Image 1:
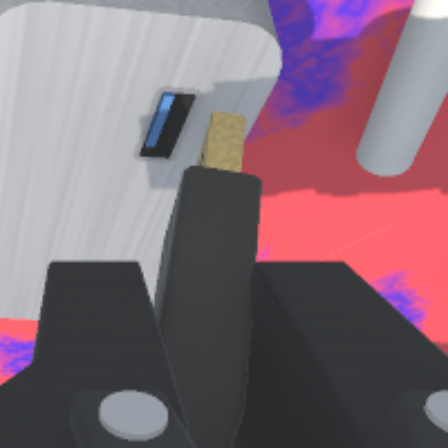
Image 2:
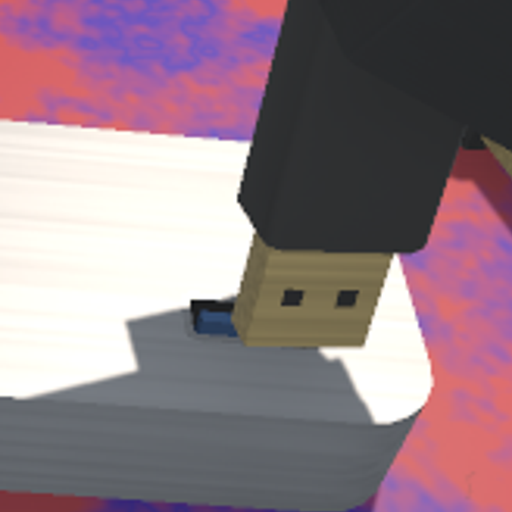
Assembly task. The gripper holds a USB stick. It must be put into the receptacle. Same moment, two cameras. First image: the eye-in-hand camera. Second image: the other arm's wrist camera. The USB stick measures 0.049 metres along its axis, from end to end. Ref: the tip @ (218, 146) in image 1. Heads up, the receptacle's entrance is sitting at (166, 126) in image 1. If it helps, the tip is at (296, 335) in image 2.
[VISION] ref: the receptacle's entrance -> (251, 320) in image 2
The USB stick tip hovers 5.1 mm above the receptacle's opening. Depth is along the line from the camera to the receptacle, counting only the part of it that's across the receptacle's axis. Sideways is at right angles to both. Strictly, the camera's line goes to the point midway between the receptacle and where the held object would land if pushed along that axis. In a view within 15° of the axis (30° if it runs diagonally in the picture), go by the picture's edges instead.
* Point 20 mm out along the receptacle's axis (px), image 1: (182, 238)
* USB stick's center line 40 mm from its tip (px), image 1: (186, 401)
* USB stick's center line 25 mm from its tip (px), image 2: (366, 97)
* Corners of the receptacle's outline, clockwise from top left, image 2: (188, 298), (307, 307), (315, 343), (194, 334)
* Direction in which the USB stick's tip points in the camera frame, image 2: [-0.12, 0.84, 0.53]
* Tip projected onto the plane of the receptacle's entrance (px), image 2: (281, 369)
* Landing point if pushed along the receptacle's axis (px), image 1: (213, 120)
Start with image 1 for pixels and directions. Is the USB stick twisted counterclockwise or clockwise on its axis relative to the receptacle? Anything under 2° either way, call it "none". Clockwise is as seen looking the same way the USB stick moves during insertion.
Counterclockwise
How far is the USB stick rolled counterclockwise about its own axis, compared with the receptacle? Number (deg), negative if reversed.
7
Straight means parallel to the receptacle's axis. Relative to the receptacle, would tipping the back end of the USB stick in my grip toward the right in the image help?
Yes
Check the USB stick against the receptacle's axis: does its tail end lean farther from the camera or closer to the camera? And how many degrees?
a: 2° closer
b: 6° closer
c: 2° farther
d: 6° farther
b
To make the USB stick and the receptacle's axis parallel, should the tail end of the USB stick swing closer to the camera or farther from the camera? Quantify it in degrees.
Farther, 6°
